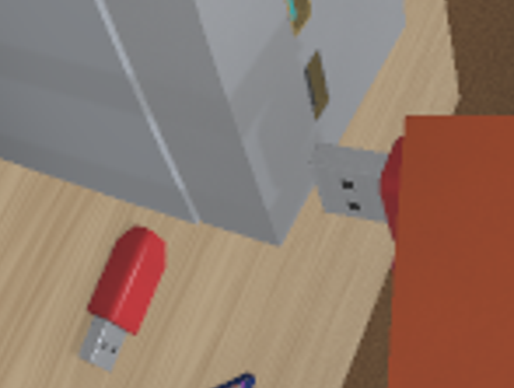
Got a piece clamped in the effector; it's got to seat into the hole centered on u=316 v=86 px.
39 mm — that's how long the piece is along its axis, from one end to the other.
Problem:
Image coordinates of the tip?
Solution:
[321, 178]
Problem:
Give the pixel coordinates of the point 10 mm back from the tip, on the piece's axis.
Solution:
[382, 188]
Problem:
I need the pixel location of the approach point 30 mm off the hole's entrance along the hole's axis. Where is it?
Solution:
[487, 127]
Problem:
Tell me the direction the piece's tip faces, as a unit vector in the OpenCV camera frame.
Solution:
[-0.97, -0.16, 0.19]
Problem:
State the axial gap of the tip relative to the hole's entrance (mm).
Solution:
9.1 mm
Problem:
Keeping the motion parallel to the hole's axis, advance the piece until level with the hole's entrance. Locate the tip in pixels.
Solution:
[269, 163]
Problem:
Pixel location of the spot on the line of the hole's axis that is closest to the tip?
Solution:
[366, 97]
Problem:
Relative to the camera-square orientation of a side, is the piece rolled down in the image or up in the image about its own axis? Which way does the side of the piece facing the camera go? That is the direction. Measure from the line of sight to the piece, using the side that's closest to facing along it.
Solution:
Up
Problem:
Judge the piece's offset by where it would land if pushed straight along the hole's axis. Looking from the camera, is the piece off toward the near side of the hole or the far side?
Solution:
Near side
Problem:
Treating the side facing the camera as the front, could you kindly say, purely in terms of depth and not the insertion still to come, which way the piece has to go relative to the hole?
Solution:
Toward the back
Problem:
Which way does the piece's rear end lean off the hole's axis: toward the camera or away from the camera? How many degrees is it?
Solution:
Away, 0.7 degrees
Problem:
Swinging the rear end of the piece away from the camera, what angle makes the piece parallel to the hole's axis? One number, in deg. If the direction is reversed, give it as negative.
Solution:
-0.7
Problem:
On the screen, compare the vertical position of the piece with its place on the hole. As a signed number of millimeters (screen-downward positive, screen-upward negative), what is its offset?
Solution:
+14.0 mm
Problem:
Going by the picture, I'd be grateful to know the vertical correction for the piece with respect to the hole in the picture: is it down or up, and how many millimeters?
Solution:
Up, 14.0 mm
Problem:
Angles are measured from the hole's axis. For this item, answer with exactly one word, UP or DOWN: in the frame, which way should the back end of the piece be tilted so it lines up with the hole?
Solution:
DOWN
